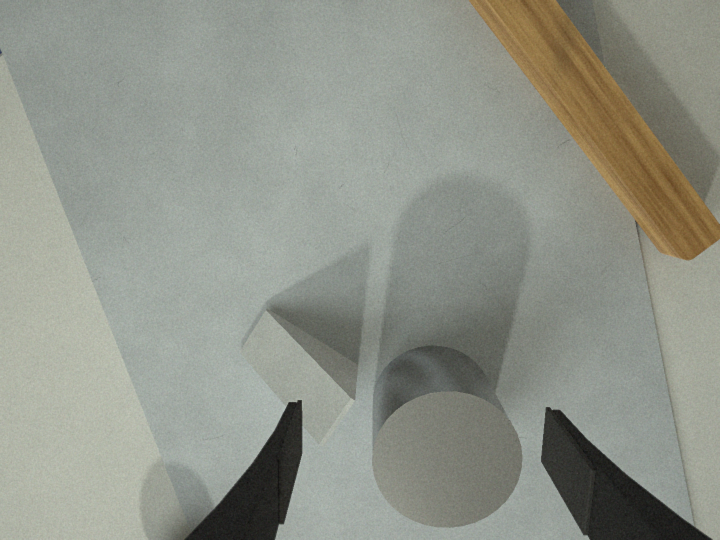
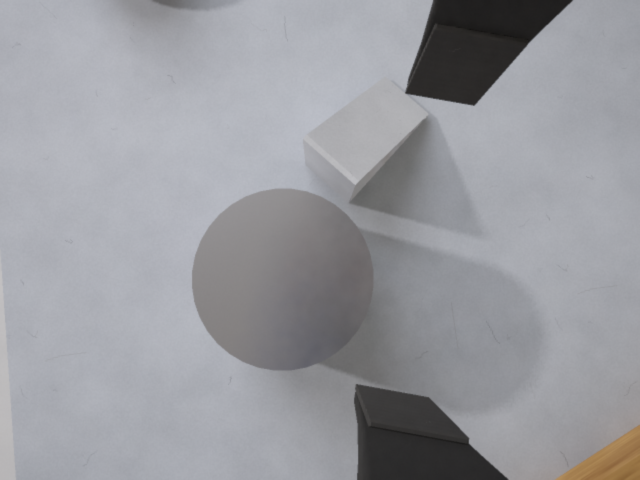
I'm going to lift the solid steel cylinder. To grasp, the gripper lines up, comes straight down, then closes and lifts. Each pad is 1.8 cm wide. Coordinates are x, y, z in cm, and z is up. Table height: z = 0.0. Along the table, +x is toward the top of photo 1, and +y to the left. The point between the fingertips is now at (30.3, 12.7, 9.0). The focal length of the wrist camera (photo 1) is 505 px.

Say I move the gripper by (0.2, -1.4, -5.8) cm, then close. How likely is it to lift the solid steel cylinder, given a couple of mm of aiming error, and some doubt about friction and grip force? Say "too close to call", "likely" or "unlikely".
unlikely
